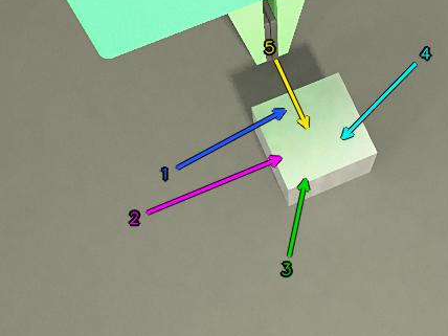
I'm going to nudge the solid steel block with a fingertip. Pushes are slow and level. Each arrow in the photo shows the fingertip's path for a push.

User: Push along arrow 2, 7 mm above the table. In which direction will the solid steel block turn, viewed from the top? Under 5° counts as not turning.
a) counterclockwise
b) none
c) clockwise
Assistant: b
